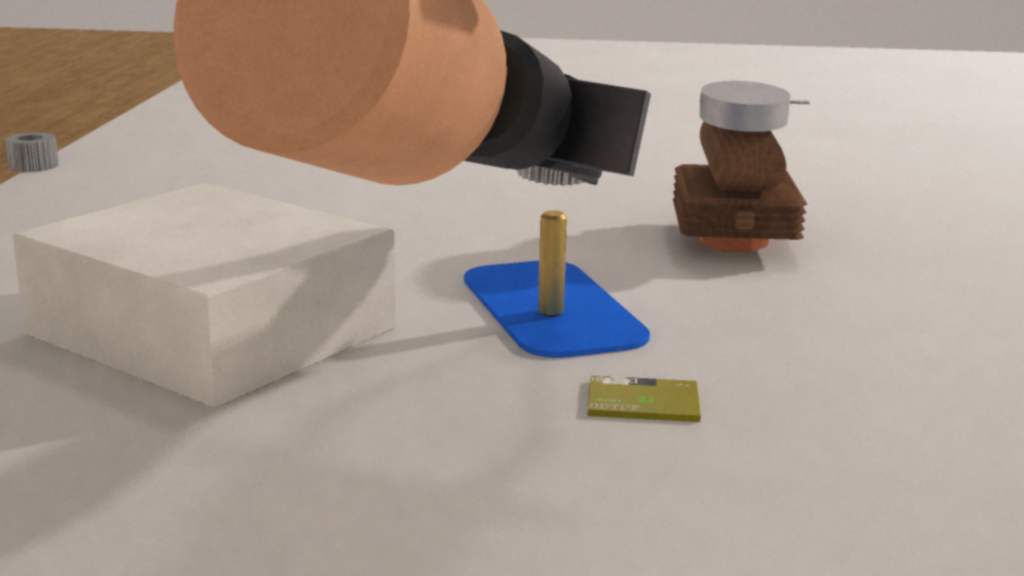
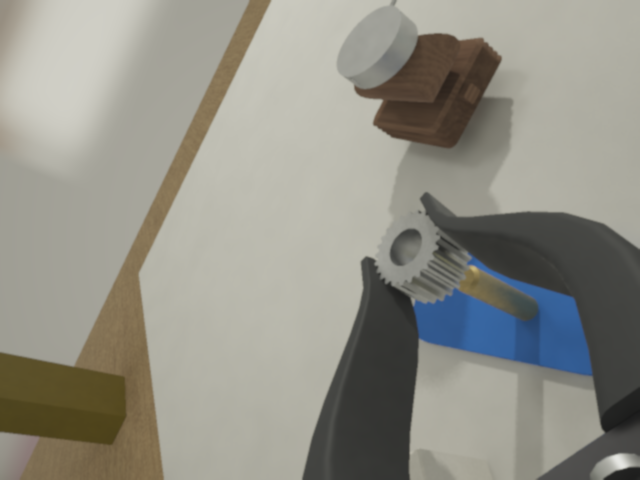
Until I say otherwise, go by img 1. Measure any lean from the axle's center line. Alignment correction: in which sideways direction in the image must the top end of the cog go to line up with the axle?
Left

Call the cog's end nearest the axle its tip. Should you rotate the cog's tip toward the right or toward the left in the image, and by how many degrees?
Toward the right, 4°

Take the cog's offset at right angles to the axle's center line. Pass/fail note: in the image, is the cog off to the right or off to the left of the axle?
Off to the left

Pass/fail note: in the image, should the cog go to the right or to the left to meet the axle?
To the right
